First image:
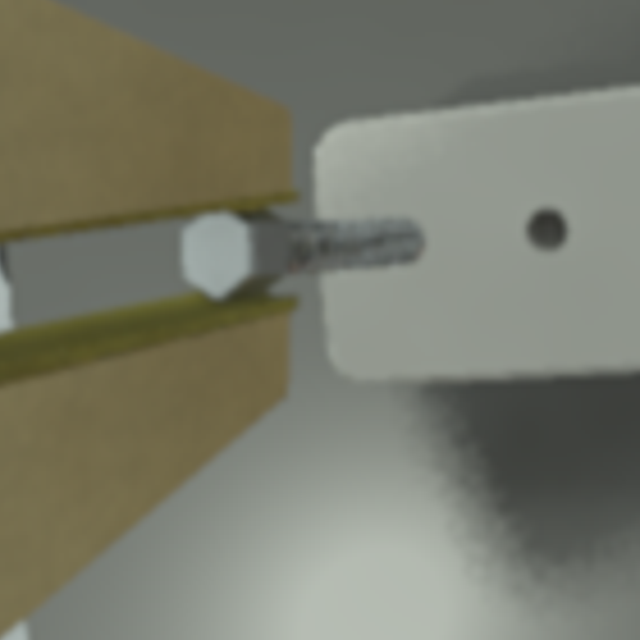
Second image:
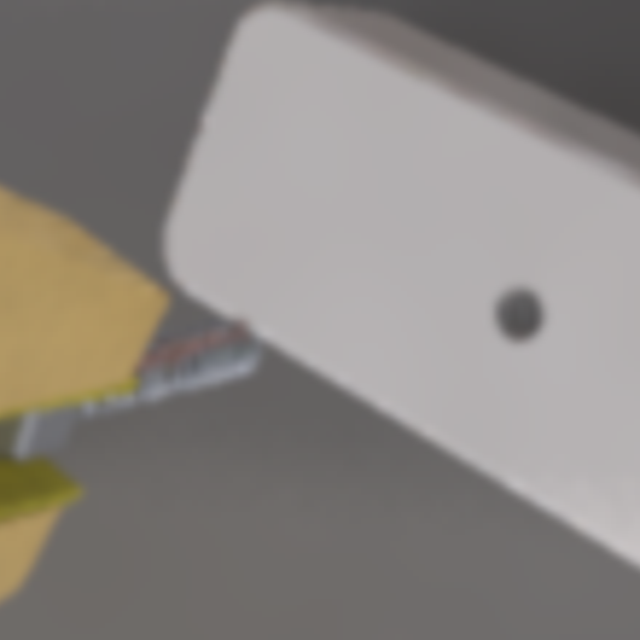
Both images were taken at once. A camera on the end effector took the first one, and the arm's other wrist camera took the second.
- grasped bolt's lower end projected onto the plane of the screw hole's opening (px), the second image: (496, 310)
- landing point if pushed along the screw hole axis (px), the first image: (564, 222)
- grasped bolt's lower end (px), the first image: (405, 241)
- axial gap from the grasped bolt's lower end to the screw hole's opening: 27 mm
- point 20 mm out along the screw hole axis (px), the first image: (431, 244)
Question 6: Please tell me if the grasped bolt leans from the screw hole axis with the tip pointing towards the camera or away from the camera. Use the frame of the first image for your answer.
towards
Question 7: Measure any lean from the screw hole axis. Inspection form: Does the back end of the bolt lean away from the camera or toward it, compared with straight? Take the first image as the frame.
The back end leans 4° away from the camera.
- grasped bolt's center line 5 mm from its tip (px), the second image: (178, 359)
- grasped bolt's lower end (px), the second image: (237, 345)
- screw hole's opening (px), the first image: (547, 230)
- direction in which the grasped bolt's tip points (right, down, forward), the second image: [0.46, -0.03, 0.89]
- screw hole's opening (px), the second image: (519, 314)
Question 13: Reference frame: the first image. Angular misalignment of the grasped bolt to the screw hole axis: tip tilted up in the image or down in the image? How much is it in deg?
2° down
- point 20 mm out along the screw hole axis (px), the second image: (337, 340)
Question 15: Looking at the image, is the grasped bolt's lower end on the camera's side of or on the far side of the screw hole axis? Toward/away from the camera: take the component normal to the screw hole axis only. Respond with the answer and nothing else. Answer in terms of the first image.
camera's side
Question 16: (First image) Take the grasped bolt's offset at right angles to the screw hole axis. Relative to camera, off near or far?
Near
